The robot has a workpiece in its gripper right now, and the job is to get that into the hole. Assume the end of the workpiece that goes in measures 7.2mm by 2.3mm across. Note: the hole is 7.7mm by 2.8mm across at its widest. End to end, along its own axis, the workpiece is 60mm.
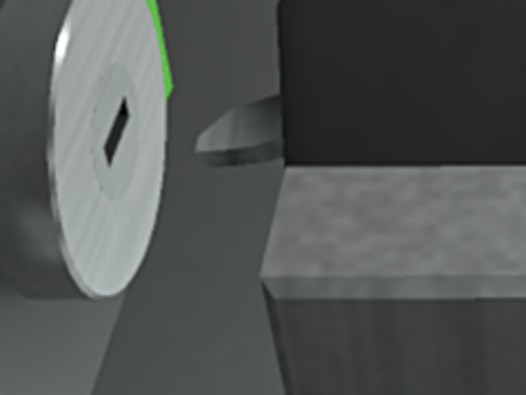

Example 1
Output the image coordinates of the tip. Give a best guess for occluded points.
(202, 152)
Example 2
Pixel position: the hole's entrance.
(116, 131)
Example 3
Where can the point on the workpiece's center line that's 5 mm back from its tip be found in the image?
(250, 136)
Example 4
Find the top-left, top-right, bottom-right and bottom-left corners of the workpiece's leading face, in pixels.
(198, 136), (209, 152), (207, 167), (195, 151)
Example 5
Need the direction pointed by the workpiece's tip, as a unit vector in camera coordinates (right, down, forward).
[-0.94, 0.32, 0.11]
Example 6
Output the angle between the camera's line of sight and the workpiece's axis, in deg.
67°
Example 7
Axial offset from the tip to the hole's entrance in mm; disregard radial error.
7.8 mm
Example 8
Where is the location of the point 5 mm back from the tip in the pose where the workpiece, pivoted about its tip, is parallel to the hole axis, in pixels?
(254, 152)
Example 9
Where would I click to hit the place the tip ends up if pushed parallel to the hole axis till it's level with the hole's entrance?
(122, 152)
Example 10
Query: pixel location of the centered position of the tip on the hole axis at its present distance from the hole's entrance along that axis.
(198, 130)
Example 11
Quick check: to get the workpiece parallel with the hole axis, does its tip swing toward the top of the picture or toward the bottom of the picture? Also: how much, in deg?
Up, 17°
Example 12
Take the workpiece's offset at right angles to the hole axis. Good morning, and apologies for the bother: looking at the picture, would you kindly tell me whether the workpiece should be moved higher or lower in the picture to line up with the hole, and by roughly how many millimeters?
Higher, by 2.1 mm
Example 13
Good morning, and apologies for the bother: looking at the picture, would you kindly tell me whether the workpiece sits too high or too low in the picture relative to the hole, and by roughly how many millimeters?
Too low, by 2.1 mm
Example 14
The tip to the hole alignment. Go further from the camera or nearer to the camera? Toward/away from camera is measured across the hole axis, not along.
Nearer
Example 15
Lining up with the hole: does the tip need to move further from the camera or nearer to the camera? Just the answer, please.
Nearer
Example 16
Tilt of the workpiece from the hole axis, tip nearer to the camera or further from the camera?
Further
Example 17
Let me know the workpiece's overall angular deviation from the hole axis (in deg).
19°
